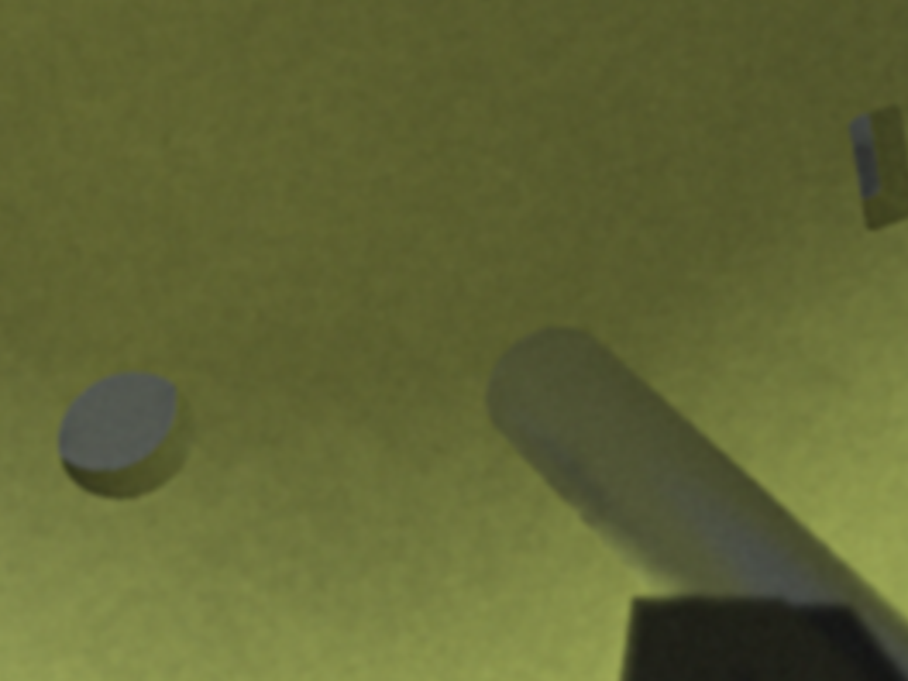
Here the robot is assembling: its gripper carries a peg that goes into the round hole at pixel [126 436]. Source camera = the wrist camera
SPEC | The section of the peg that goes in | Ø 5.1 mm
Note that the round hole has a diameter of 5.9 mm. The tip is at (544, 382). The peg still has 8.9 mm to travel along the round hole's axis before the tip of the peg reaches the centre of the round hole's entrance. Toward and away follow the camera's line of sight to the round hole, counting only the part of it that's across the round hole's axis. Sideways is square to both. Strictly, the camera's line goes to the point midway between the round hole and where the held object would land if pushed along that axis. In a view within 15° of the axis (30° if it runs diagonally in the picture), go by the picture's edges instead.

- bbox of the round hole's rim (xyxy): [58, 372, 194, 499]
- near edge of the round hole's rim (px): (86, 389)
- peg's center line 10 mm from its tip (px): (664, 499)
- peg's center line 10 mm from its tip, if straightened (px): (664, 499)
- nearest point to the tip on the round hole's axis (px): (188, 535)
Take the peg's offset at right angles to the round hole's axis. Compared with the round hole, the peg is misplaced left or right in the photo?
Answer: Right
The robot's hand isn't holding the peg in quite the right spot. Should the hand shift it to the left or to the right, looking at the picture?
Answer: It should shift it to the left.
